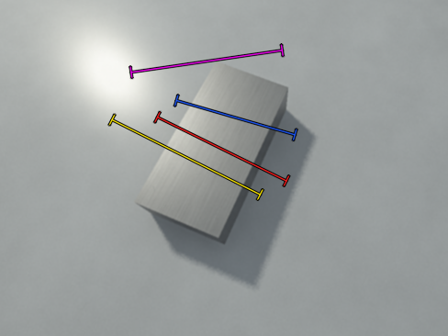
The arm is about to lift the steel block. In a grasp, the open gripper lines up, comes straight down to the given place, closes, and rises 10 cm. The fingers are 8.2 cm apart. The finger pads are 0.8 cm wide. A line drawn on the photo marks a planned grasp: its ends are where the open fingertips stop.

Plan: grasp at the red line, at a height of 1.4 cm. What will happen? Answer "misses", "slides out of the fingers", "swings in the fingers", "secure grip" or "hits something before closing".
secure grip
